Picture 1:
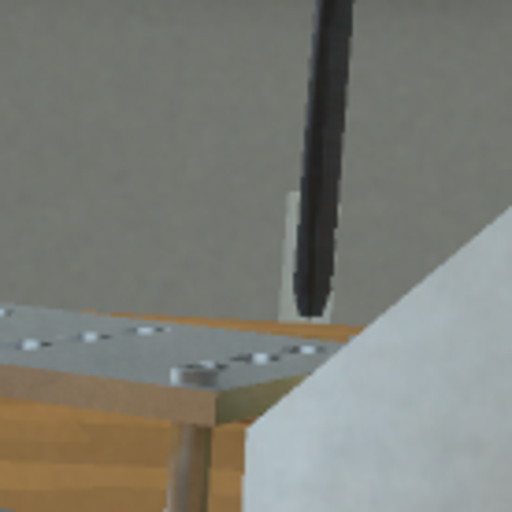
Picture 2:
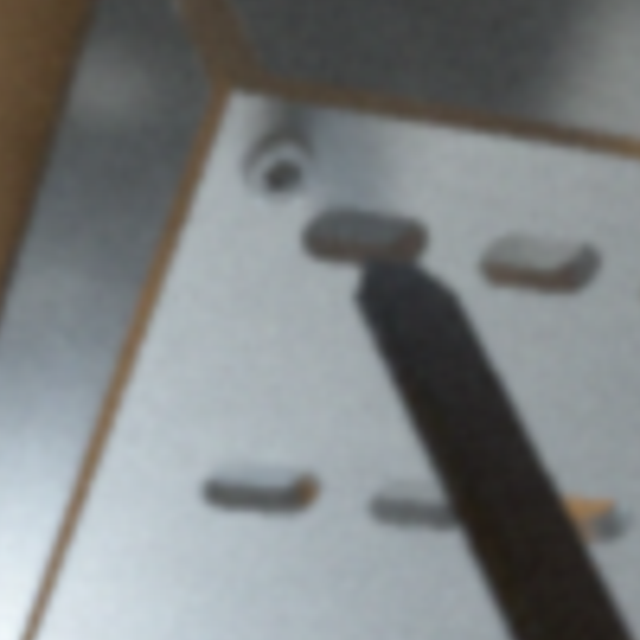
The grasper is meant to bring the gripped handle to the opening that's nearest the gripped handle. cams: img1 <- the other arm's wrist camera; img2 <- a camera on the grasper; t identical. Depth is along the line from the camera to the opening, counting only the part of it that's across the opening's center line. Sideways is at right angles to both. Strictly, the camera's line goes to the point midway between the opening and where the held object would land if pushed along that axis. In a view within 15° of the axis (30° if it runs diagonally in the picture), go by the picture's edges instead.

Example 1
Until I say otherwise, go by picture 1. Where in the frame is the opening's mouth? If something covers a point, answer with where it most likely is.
(305, 349)
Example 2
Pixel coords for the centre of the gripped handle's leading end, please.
(310, 316)
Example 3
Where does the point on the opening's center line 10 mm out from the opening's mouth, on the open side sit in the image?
(310, 281)
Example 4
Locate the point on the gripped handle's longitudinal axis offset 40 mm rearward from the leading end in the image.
(331, 39)
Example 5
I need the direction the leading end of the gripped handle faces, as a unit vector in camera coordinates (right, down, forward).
[-0.08, 0.99, 0.12]
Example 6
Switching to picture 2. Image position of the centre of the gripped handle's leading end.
(392, 270)
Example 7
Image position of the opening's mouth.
(366, 240)
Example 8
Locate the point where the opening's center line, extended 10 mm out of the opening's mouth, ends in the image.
(401, 312)
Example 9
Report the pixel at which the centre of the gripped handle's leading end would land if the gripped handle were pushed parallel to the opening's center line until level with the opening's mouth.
(375, 234)
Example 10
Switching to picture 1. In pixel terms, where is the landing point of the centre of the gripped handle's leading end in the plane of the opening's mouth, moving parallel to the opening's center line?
(307, 350)
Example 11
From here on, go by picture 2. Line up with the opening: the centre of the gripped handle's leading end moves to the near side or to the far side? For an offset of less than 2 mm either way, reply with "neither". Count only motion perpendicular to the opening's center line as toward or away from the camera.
neither
